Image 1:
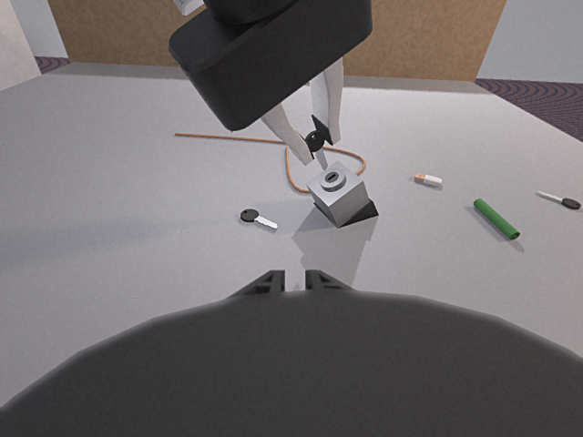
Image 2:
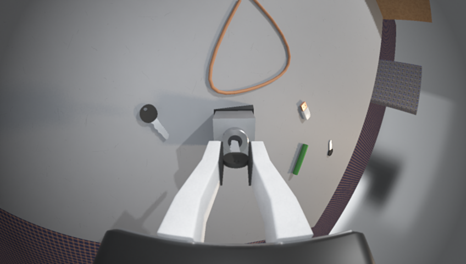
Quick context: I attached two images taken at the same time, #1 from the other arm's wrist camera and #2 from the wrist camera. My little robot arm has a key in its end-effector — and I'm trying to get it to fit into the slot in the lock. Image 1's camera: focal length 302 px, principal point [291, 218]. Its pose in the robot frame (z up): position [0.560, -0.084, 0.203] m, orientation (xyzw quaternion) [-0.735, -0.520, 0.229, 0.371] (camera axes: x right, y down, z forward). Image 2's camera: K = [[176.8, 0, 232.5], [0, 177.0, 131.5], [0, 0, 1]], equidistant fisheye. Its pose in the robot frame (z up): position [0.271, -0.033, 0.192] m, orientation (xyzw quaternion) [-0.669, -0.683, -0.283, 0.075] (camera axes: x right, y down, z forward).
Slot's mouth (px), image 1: [331, 177]
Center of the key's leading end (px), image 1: [324, 169]
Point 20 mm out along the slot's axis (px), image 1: [325, 163]
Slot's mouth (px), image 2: [235, 141]
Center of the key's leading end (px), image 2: [232, 141]
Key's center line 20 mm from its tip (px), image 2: [234, 150]
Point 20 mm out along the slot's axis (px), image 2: [235, 150]
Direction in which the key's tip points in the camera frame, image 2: [-0.06, -0.34, 0.94]
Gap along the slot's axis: 10.2 mm
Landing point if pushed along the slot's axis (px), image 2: [232, 137]
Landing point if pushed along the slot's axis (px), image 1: [327, 176]

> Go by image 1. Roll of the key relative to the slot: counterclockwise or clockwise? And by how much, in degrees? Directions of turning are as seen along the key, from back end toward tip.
Unclear from this view: somewhere between 9° clockwise and 20° counterclockwise. A closer look or another angle would help.
